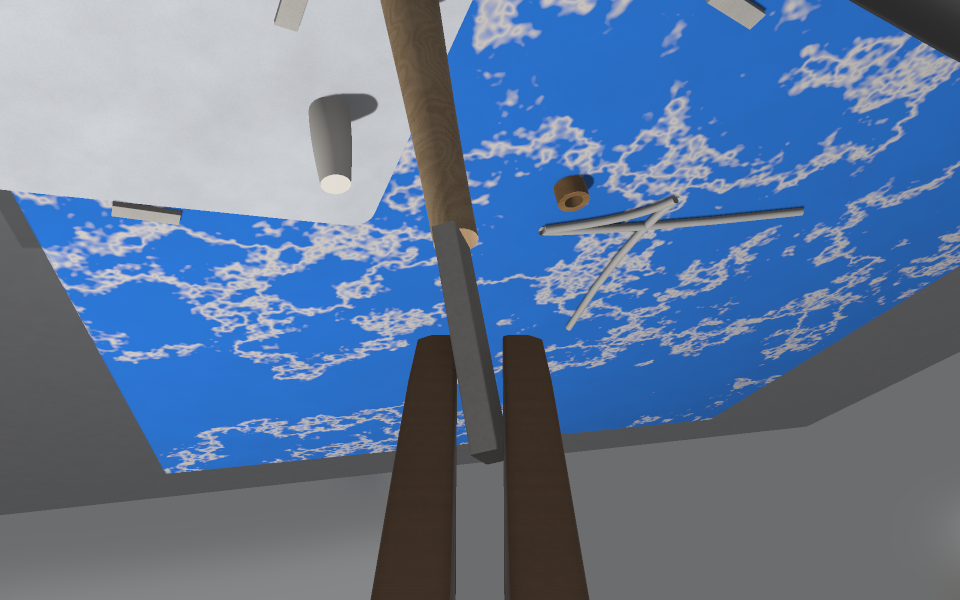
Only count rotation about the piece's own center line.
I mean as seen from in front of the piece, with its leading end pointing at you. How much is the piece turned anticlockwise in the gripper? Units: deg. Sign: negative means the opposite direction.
-14

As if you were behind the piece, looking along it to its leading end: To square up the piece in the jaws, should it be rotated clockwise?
Yes

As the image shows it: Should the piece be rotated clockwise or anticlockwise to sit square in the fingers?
Clockwise
